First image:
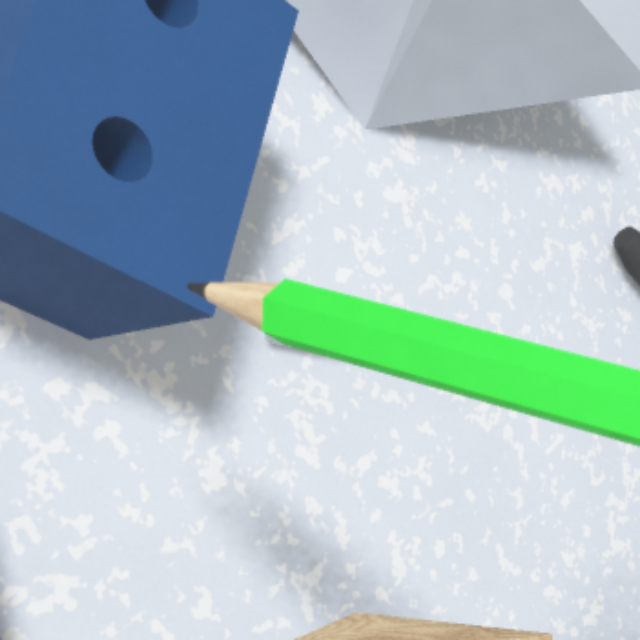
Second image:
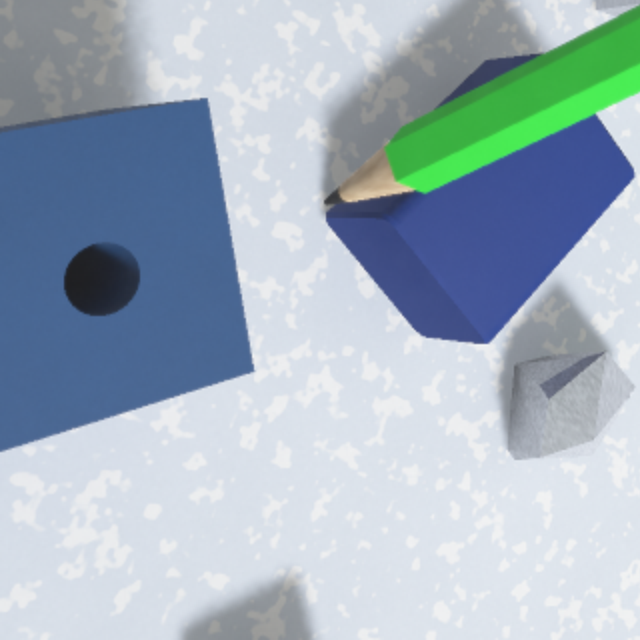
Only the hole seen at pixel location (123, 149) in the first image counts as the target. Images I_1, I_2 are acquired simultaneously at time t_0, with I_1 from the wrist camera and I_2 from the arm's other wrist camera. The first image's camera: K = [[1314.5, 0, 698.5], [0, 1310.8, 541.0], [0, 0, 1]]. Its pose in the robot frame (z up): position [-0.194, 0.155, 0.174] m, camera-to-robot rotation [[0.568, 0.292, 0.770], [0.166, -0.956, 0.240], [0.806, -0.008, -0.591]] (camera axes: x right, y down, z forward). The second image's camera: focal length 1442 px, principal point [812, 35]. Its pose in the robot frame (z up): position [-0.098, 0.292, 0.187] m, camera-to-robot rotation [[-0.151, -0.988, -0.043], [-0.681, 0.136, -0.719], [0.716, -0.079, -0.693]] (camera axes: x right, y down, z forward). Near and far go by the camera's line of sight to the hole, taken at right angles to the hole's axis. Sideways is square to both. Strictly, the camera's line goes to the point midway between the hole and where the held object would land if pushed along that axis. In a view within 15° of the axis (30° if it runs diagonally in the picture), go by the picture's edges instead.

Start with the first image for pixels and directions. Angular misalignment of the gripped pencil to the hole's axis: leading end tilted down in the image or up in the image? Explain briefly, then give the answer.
Leading end at [189, 285]
50 mm back along its center line: [524, 377]
If it were straight, that would be at [480, 223]
The difference has a component of 164.3 px down in the image
At about 9.87 px/mm, that's 164.3 / 9.87 = 16.6 mm
Its back end leans asin(16.6 / 50) = 19° that way, so its leading end points up in the image
So: Up
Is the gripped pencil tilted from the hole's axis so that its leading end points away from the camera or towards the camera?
Towards
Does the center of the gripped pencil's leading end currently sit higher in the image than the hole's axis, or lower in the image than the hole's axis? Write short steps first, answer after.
Leading end at [189, 285], hole at [123, 149]
Gap along the axis ≈ 16.9 mm
Pushed straight in, it lands at [113, 301]
Its miss has a component of 145.5 px down in the image
Scale that way ≈ 8.2 px/mm
Offset = 145.5 / 8.2 = 17.7 mm
So: Lower
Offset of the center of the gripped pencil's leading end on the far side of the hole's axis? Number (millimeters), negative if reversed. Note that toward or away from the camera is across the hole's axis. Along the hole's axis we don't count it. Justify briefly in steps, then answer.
The first image: leading end at [189, 285], hole at [123, 149]
The second image: leading end at [326, 202], hole at [102, 279]
Let g be the gap along the axis, d the offset away from the first image's camera, and s the offset downward in the first image
s ≈ 17.7 mm
In the first image it looks 0.2 mm out along the axis: 0.55 g + 0.83 d - 0.07 s = 0.2
In the second image it looks 21.6 mm out along the axis: 0.34 g - 0.83 d + 0.44 s = 21.6
Solving: g = 17.1 mm, d = -9.6 mm
So: -9.6
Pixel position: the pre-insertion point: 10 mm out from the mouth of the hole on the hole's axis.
[166, 134]
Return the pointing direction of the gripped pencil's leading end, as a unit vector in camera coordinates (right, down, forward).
[-0.87, -0.27, 0.41]
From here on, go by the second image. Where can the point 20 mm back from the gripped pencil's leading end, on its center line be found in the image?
[439, 146]
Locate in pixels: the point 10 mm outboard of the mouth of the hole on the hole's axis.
[136, 282]
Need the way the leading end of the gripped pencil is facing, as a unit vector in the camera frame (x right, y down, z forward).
[-0.78, 0.36, 0.51]
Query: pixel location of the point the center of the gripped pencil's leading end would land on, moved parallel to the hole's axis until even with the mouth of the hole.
[260, 202]
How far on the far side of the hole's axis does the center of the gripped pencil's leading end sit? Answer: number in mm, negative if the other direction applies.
17.6
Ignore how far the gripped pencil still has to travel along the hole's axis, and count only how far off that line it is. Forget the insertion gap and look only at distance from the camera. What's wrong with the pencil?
Too far from the camera.
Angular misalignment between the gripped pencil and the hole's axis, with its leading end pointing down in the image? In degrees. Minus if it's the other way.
18
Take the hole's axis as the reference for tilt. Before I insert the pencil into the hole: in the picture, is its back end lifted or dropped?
Lifted
